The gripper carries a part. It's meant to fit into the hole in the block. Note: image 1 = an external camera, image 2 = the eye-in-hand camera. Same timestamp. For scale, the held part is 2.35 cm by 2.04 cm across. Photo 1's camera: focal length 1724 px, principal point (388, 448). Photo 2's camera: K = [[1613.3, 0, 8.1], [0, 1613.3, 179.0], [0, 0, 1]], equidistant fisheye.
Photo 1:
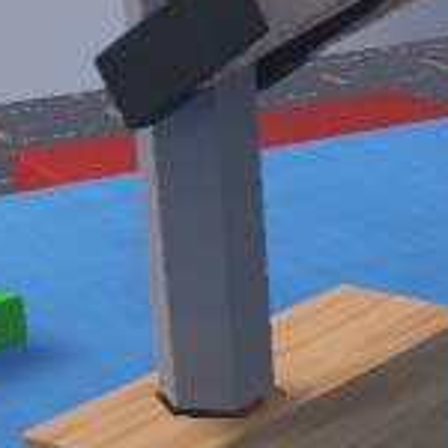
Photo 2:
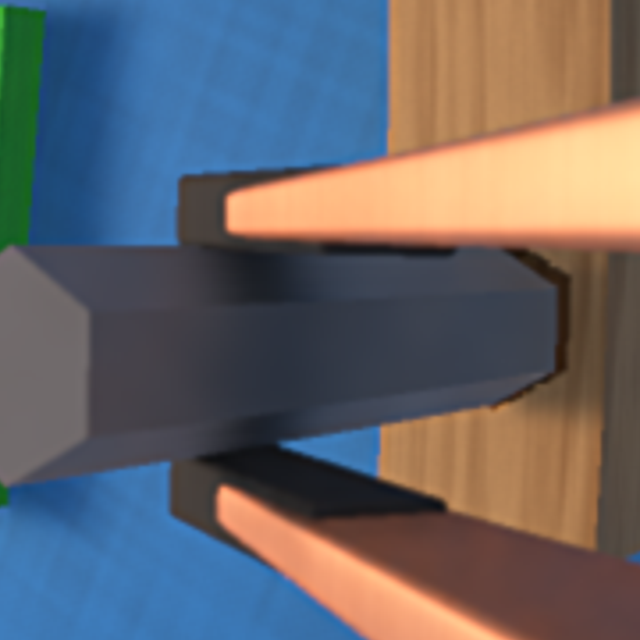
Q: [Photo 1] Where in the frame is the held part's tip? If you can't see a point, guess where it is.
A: (216, 389)
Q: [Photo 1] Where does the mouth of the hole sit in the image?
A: (220, 394)
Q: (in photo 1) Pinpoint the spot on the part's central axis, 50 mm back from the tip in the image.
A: (197, 142)
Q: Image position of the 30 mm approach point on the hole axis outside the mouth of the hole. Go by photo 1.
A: (208, 250)
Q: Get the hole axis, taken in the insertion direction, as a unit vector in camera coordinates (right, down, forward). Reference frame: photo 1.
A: [0.03, 0.91, 0.41]
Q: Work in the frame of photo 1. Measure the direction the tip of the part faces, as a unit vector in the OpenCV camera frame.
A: [0.03, 0.91, 0.42]
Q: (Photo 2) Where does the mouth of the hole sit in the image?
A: (498, 320)
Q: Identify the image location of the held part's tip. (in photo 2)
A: (493, 326)
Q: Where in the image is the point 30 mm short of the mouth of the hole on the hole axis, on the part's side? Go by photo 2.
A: (395, 328)
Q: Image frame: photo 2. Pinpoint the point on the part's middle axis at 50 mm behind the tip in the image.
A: (306, 343)
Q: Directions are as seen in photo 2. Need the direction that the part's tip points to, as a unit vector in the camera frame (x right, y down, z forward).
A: [0.70, 0.03, 0.72]
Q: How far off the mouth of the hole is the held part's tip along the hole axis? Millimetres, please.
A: 1 mm
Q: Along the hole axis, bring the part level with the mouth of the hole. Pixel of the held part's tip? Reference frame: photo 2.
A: (497, 325)
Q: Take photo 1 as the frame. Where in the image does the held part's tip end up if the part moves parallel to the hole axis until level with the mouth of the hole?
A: (217, 395)
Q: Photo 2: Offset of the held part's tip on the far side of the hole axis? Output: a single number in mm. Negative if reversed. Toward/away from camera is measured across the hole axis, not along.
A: 0
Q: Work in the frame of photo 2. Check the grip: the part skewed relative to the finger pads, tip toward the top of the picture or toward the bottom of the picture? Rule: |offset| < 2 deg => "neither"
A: neither
